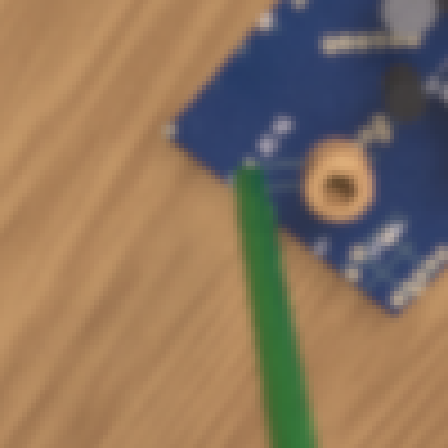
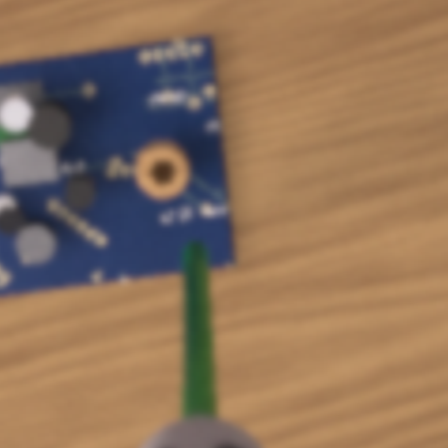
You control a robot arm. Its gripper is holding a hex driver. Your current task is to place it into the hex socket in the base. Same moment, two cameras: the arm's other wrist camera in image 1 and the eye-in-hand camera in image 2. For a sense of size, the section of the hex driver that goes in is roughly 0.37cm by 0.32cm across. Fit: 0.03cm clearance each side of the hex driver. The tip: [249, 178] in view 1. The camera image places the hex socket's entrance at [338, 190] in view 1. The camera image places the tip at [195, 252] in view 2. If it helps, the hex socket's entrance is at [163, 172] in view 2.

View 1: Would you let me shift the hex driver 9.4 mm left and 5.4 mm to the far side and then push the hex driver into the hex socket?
No. That move goes the wrong way. Tilt the hex driver's back end 3° left and 3° to the far side, pivoting on its tip. Twist it 8° counterclockwise, as seen from its back end. Shift the hex driver 9.4 mm right and 5.4 mm to the far side. Then guide it straight in.
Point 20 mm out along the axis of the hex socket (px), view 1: [350, 270]
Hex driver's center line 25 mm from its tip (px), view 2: [197, 304]
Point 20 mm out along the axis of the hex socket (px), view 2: [171, 203]
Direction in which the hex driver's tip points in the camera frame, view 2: [0.06, -0.31, 0.95]
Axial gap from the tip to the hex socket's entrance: 7.3 mm
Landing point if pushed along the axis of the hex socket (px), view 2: [192, 239]
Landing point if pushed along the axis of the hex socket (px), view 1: [248, 151]
